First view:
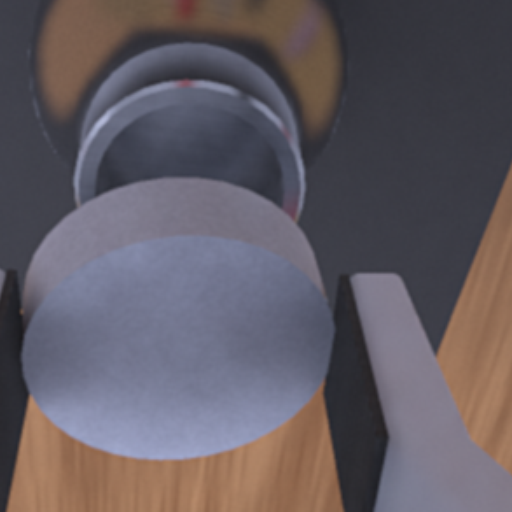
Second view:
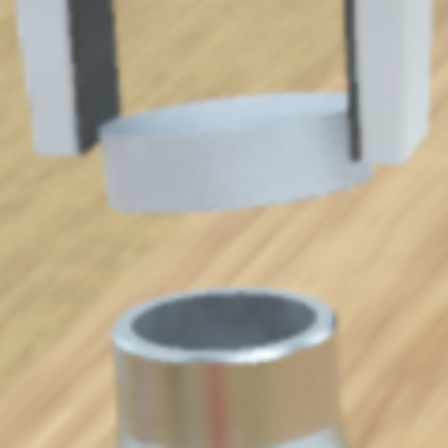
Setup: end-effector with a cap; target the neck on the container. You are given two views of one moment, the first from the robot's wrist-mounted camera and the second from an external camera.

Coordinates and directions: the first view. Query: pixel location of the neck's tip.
(189, 194)
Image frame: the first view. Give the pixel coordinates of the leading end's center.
(172, 300)
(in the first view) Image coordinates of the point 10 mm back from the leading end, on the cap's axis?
(179, 352)
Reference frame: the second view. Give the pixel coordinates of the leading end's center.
(241, 190)
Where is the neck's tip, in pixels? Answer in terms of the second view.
(224, 321)
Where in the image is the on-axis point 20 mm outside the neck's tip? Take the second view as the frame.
(216, 192)
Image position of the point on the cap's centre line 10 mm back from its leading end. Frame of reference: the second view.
(233, 123)
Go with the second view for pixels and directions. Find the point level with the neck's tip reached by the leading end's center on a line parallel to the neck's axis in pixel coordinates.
(248, 309)
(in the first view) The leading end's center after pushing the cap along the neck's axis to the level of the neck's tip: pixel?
(173, 228)
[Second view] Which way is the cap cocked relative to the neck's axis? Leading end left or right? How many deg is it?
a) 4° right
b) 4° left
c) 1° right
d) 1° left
a
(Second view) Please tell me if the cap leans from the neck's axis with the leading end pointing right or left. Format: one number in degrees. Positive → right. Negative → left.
4
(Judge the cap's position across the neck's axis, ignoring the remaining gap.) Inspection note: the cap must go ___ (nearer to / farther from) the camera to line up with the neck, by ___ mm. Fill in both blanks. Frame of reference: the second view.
Nearer to, 4.9 mm
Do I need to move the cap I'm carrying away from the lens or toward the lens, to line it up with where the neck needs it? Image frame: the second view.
I need to move it toward the lens.
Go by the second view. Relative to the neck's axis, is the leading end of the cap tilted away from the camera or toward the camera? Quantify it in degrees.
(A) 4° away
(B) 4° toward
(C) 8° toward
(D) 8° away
C
